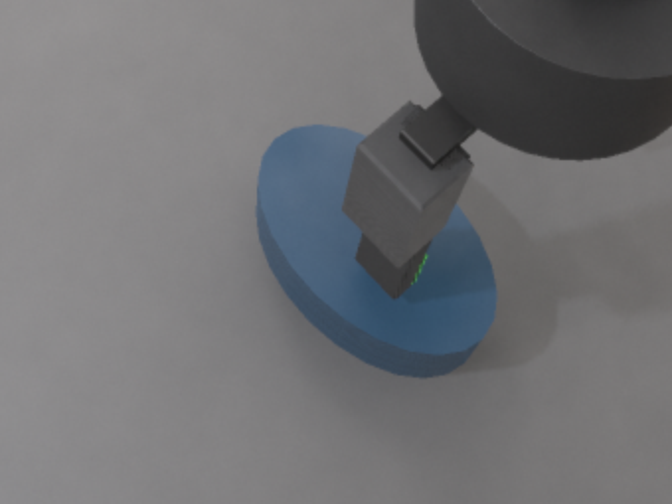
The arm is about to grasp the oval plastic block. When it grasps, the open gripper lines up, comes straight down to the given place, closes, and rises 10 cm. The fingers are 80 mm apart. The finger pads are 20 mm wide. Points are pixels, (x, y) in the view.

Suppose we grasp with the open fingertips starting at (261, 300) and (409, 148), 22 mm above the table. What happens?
It's held firmly, and lifts cleanly.
